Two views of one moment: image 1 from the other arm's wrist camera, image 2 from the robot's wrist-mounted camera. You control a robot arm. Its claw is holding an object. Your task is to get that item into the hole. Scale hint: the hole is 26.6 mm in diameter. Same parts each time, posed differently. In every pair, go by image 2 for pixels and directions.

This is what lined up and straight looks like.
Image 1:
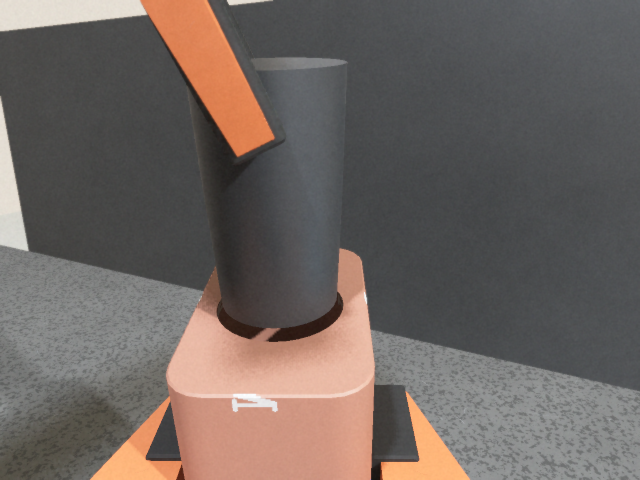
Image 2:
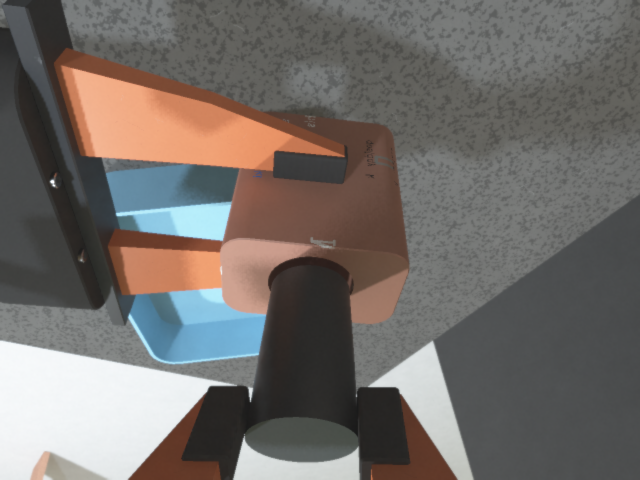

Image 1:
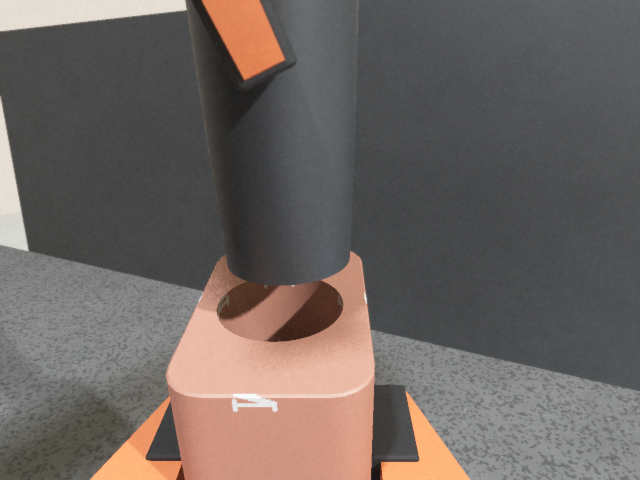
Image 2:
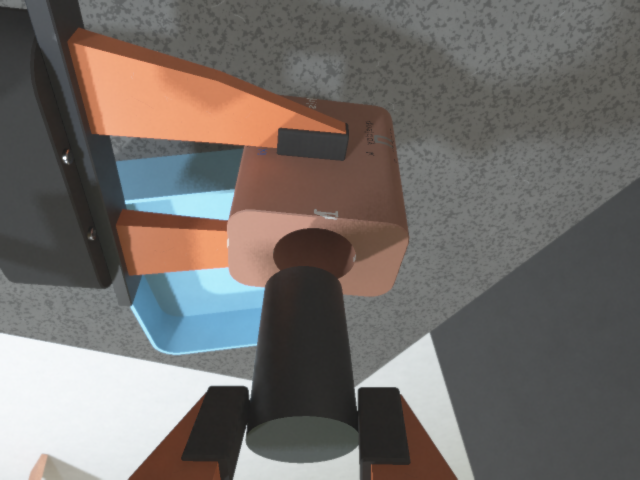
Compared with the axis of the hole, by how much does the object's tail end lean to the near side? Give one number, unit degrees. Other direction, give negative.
1
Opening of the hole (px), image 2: (314, 257)
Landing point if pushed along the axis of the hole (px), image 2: (305, 261)
